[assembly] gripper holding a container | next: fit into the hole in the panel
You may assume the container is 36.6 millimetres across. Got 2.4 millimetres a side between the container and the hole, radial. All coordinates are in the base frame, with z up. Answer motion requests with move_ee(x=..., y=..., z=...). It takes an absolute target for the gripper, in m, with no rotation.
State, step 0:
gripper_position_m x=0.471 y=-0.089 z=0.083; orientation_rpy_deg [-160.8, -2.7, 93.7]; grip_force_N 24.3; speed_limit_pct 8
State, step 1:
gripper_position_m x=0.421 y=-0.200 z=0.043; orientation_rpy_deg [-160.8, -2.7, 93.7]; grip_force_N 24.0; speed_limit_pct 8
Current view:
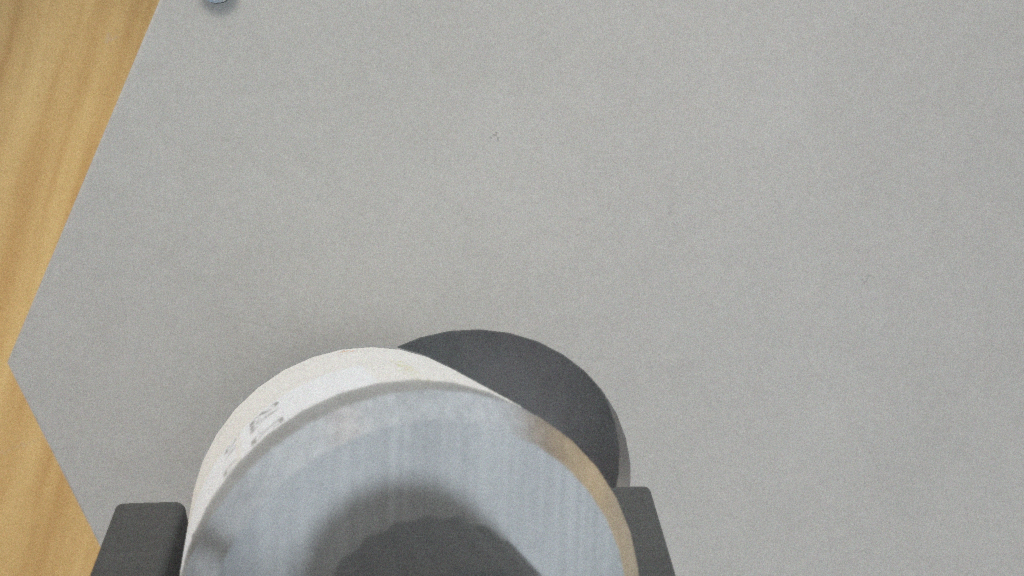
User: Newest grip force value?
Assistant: 24.0 N

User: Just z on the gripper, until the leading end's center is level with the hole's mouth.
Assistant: move_ee(x=0.421, y=-0.200, z=0.038)

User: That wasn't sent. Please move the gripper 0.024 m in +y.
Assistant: move_ee(x=0.421, y=-0.176, z=0.043)
